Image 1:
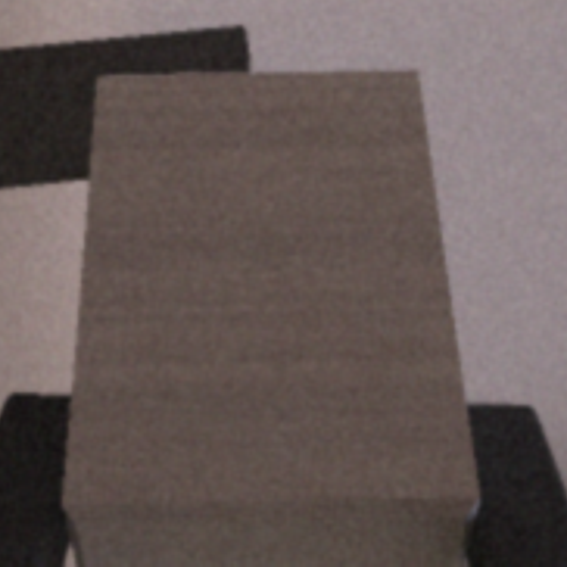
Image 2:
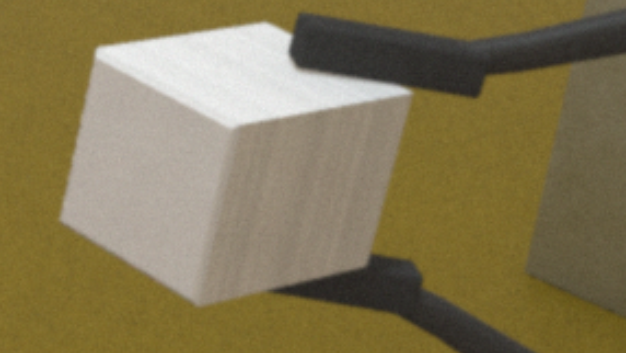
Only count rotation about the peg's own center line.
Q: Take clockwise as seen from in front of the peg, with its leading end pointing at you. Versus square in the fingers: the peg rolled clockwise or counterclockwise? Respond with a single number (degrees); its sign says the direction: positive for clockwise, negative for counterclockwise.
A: 0
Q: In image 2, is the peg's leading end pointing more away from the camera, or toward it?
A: Toward
